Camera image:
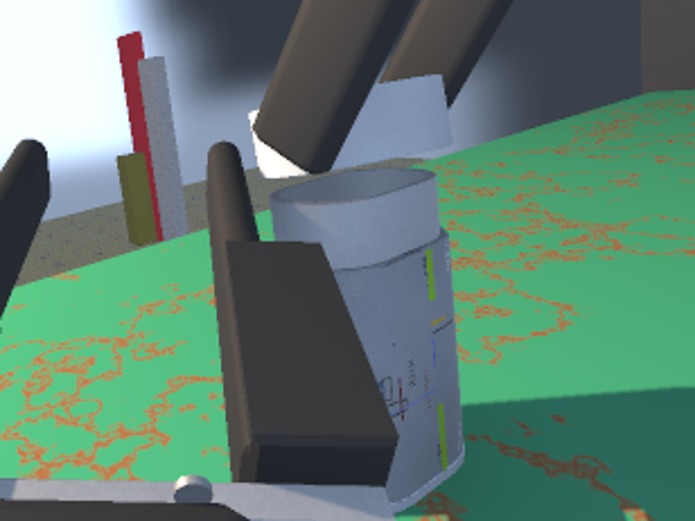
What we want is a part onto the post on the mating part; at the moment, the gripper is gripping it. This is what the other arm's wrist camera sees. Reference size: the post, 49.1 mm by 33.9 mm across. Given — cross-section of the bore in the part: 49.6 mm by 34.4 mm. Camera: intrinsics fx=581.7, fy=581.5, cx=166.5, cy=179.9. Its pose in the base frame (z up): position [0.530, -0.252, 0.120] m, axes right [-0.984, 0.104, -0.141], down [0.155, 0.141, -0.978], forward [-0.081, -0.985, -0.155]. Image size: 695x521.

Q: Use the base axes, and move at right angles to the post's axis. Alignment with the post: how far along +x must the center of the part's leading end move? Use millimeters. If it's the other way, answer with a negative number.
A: 2.1
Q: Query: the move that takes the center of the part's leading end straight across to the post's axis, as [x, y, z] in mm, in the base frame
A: [2.1, 1.5, 0.0]
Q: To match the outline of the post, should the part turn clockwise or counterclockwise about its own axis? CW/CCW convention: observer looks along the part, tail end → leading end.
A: Counterclockwise
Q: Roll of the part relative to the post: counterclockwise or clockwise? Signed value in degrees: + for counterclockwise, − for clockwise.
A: -15
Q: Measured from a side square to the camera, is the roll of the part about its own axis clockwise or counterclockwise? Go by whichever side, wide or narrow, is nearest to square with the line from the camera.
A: Counterclockwise
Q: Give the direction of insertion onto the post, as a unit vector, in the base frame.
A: [0.00, 0.00, -1.00]
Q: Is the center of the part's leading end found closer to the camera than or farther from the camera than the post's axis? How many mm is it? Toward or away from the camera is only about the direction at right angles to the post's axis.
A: Unclear from this view: somewhere between 10.0 mm closer and 5.0 mm farther. A closer look or another angle would help.
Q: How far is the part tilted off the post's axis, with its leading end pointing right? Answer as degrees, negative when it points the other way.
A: 5
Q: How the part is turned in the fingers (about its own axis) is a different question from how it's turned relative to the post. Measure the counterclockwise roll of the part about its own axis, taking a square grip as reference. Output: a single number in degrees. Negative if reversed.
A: -27
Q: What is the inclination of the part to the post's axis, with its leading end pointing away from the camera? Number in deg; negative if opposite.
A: -6
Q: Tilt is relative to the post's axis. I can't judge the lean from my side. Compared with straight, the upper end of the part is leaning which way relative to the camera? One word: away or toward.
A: away
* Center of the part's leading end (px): [354, 161]
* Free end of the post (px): [351, 184]
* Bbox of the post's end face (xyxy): [269, 167, 434, 204]
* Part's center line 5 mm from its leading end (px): [351, 144]
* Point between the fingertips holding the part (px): [350, 134]
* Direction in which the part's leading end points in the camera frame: [0.19, 0.98, 0.03]
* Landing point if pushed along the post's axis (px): [356, 182]
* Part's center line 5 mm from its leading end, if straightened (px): [353, 144]
